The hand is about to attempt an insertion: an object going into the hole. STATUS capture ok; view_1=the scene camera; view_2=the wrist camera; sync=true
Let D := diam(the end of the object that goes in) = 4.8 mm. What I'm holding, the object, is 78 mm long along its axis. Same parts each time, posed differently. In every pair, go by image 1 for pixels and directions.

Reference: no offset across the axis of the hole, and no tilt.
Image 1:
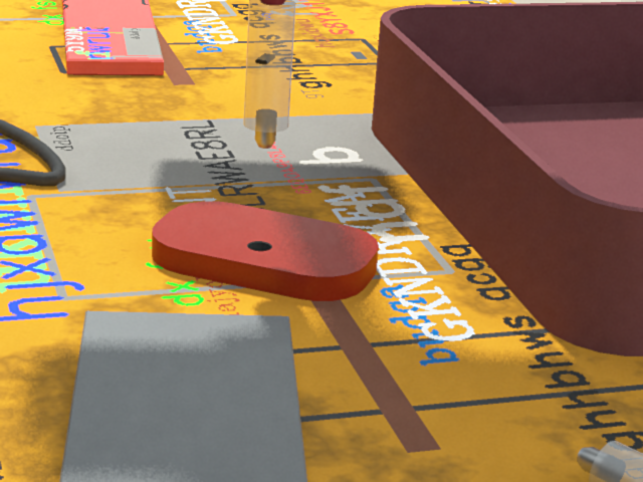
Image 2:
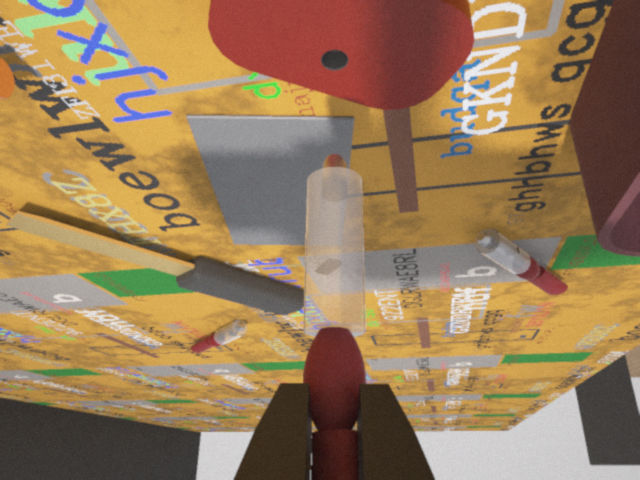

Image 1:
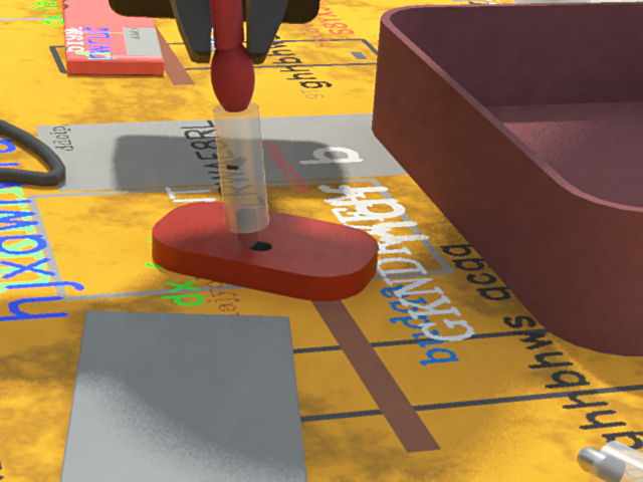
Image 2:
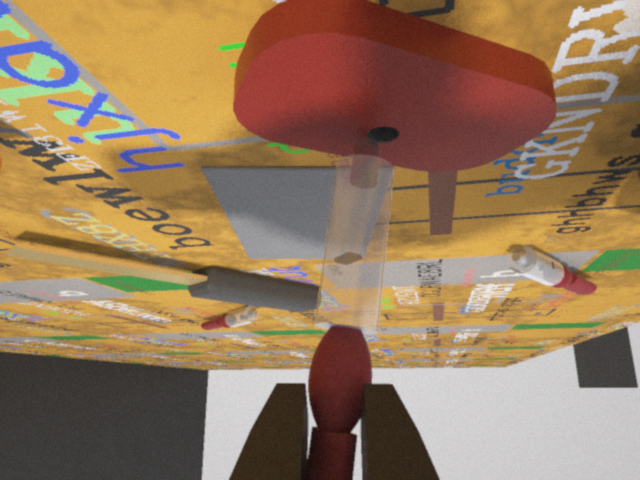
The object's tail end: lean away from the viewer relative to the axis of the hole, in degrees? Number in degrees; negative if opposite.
-0.7

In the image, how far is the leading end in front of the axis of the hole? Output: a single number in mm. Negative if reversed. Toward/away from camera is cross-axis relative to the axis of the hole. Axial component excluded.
1.1

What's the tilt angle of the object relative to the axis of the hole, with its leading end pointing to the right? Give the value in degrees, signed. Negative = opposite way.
7.5

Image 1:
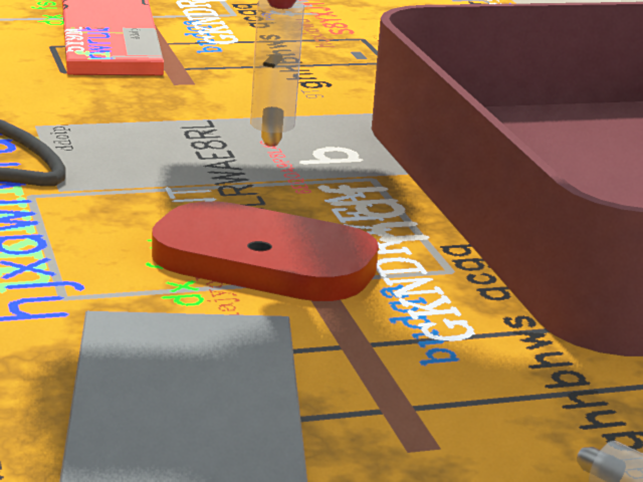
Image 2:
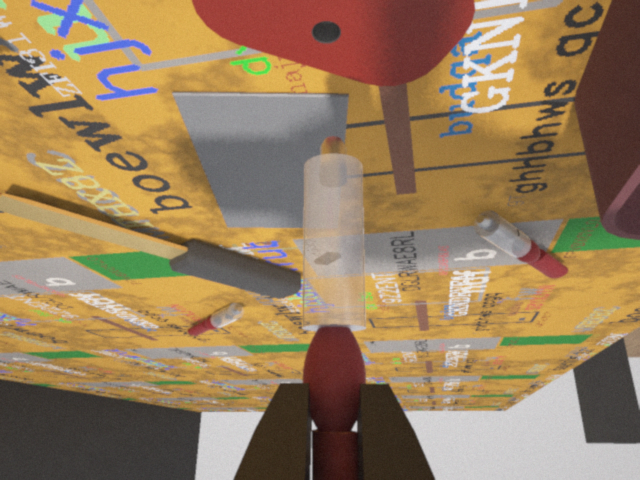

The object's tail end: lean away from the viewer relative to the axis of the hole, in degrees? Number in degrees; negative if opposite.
-5.9

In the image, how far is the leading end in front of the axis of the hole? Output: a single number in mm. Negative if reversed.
-0.2

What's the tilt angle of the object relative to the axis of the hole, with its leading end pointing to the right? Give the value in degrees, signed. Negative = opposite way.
-0.8

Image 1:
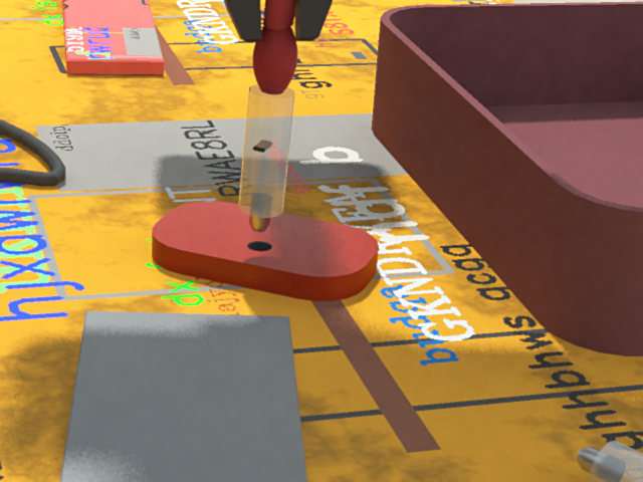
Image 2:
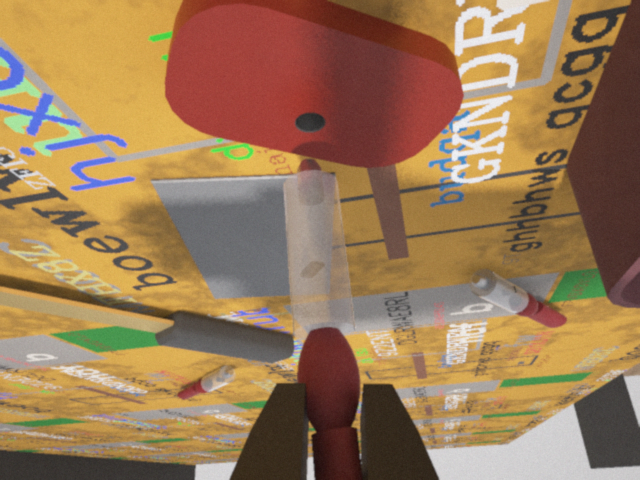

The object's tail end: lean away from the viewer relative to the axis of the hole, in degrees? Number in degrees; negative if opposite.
-0.1

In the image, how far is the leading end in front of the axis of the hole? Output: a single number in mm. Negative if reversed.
4.5

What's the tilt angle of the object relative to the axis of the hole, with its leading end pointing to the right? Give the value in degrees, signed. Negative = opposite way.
-2.3

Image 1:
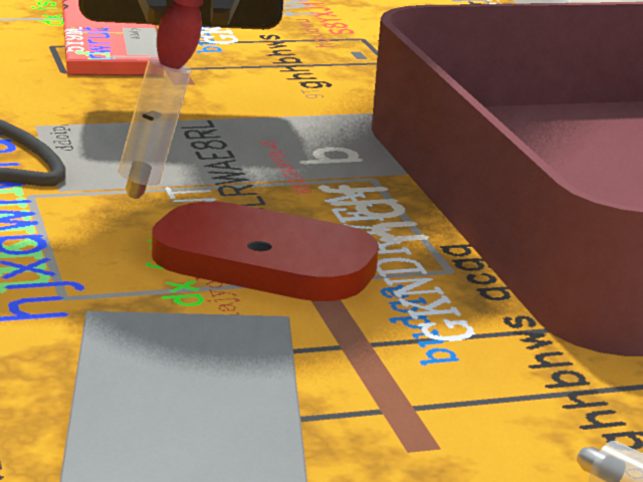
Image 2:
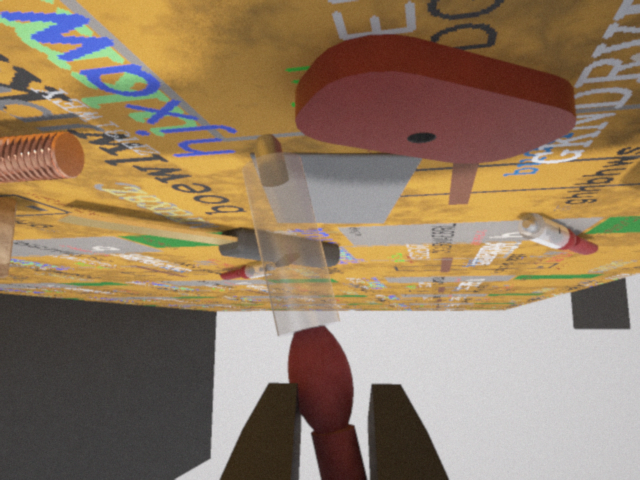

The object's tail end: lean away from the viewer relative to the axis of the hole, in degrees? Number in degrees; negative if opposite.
2.7

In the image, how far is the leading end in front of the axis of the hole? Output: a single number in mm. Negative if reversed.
-14.0

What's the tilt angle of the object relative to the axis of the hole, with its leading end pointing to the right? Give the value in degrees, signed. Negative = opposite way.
-13.6

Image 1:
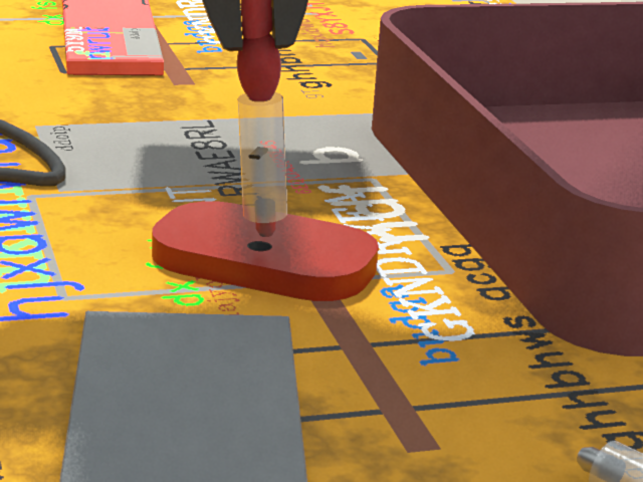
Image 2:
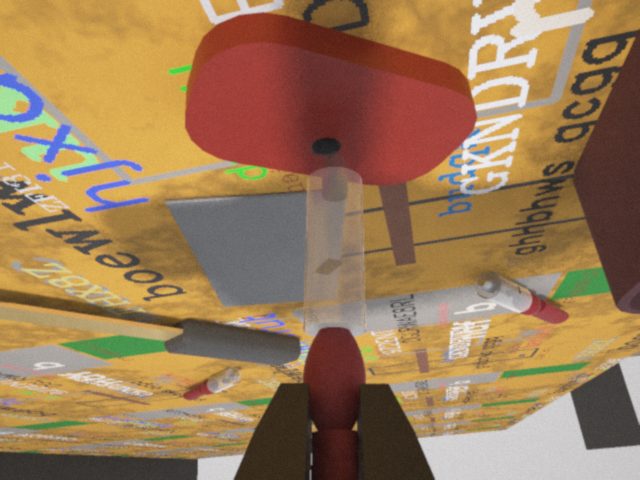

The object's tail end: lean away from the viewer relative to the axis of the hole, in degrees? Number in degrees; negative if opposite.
-0.9

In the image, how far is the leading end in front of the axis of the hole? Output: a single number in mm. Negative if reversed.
-0.3

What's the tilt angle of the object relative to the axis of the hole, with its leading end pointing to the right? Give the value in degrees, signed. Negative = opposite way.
5.0
